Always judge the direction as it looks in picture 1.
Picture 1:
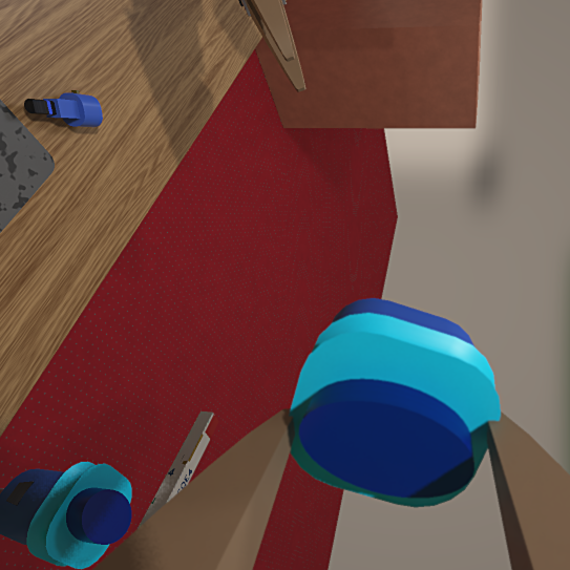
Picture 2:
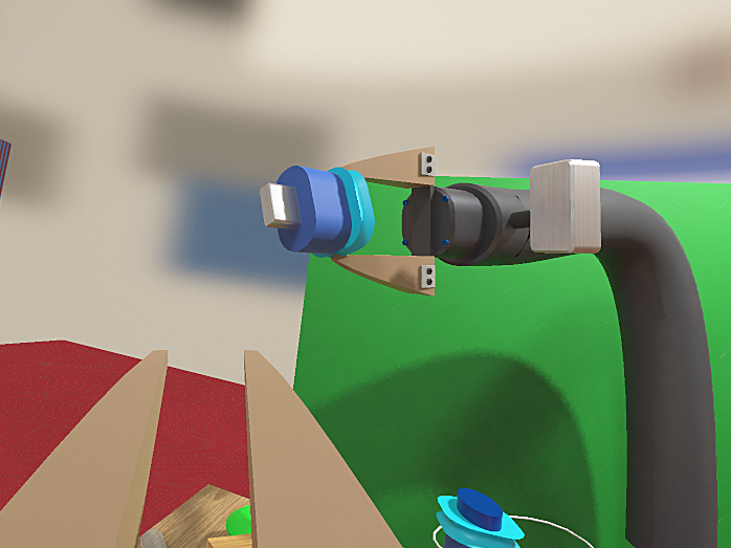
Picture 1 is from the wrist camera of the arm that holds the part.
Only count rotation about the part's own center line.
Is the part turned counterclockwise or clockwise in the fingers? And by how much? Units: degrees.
18° clockwise

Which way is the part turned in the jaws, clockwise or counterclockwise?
Clockwise
